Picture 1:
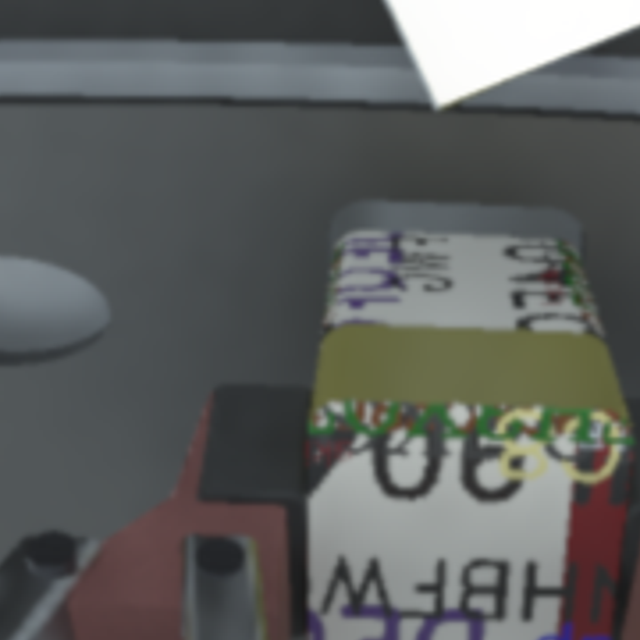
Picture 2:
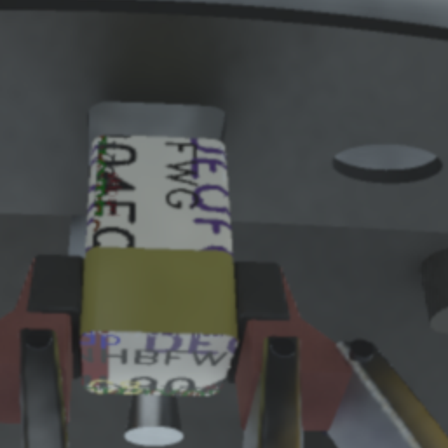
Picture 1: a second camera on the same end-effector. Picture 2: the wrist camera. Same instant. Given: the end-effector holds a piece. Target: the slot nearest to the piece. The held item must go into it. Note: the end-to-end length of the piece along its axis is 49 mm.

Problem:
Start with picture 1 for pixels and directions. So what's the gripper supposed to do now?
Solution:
It's lined up and straight, so slide it straight in.
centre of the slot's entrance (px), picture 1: x=452, y=325
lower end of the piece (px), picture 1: x=452, y=349
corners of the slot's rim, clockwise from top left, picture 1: x=328, y=199, x=588, y=210, x=567, y=442, x=324, y=434
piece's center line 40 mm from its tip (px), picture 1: x=462, y=505
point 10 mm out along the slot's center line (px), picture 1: x=454, y=355
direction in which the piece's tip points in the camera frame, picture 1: [0.00, -0.44, 0.90]
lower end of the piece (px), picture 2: x=155, y=178
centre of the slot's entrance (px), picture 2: x=154, y=150
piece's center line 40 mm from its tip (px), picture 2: x=155, y=329
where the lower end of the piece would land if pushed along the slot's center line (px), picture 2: x=155, y=151
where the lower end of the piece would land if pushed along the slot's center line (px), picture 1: x=450, y=323
